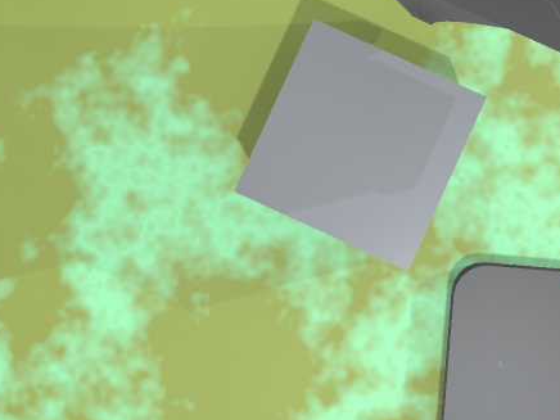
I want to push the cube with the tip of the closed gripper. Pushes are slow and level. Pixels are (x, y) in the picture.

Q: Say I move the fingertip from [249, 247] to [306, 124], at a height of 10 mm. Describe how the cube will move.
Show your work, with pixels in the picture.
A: In the picture, it goes mostly up.
The center of mass is at [364, 147].
The push's line passes left of the center of mass.
Pushing up, left of the center of mass, turns it clockwise.
Answer: It slides, and turns clockwise by about 30° (seen from above).
